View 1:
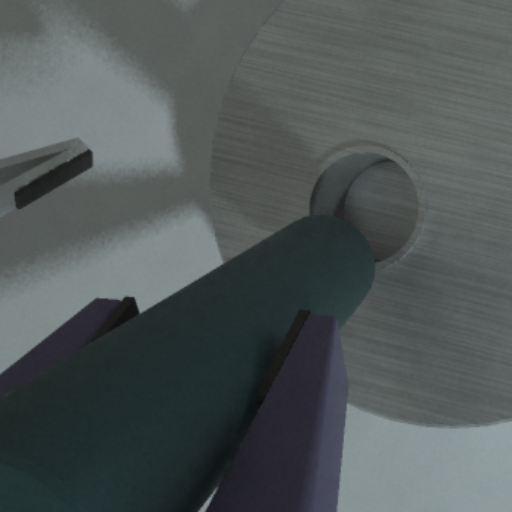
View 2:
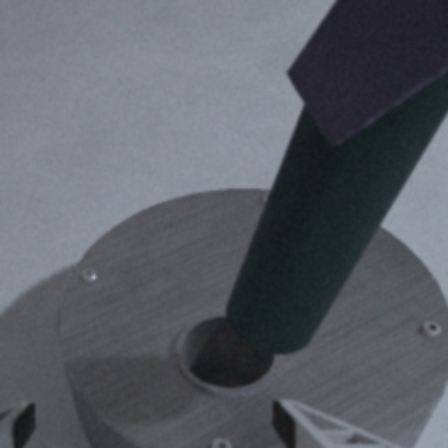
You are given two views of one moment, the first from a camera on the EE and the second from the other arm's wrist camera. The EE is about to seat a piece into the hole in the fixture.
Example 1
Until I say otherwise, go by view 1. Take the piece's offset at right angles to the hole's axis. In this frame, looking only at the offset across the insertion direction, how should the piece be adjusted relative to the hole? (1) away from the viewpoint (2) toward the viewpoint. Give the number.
2
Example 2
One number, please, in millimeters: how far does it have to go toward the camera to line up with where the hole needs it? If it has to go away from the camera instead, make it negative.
+1.0 mm
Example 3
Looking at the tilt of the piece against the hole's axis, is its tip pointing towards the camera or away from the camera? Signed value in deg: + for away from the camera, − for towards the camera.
7
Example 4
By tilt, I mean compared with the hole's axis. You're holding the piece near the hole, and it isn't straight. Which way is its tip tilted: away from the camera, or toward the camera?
away
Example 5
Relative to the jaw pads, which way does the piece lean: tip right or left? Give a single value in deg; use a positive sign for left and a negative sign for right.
7
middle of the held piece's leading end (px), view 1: x=321, y=267
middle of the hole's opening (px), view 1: x=363, y=208
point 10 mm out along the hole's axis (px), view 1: x=351, y=206
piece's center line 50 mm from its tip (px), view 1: x=252, y=328
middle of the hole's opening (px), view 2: x=227, y=350
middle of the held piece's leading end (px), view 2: x=270, y=317
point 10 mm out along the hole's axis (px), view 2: x=229, y=329
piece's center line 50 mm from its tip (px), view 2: x=347, y=159
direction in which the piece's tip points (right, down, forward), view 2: [-0.15, 0.61, 0.78]
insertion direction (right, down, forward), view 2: [0.06, 0.65, 0.76]
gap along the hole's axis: 26.7 mm
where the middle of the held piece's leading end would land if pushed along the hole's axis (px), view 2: x=261, y=377
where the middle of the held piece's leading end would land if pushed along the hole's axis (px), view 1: x=358, y=264
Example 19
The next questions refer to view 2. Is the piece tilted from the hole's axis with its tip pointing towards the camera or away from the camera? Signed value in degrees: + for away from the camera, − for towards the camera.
1
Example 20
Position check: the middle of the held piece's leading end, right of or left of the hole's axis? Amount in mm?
right, 11.0 mm
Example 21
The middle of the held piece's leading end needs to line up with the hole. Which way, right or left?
left
